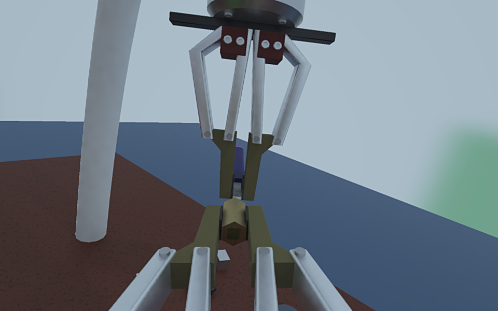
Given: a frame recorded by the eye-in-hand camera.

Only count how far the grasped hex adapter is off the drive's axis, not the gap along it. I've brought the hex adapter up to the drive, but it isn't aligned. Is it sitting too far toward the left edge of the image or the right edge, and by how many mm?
The left edge, 2 mm
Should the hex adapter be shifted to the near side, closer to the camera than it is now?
No
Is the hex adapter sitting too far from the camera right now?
No
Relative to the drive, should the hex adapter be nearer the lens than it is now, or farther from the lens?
Farther
